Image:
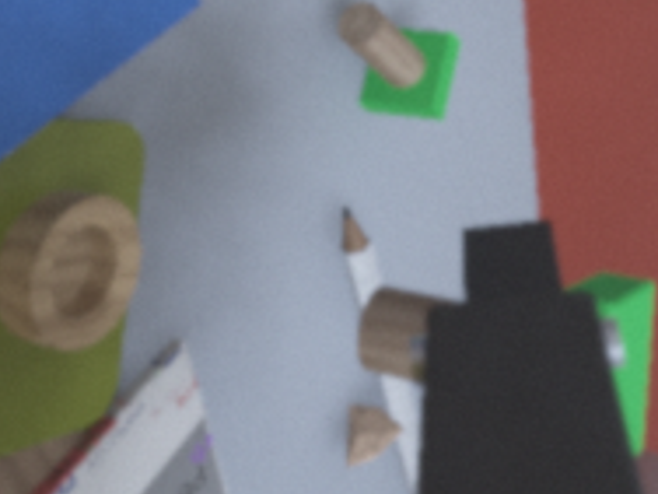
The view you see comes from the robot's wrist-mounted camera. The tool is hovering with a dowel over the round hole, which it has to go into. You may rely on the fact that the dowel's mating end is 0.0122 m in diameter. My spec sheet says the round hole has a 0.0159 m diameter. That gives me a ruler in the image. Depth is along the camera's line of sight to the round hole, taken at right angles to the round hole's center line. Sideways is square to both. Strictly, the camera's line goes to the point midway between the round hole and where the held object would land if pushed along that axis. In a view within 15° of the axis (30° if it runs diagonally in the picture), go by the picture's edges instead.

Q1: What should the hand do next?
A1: It's lined up and straight, so guide it straight in.
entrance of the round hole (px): (89, 272)
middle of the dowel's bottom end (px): (376, 327)
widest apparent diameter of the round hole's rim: 98 px
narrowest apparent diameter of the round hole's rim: 62 px
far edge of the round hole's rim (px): (119, 278)
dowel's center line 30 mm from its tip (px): (575, 371)
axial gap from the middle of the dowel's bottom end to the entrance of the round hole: 55.8 mm
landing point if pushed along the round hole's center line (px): (91, 265)
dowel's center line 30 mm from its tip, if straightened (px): (574, 371)
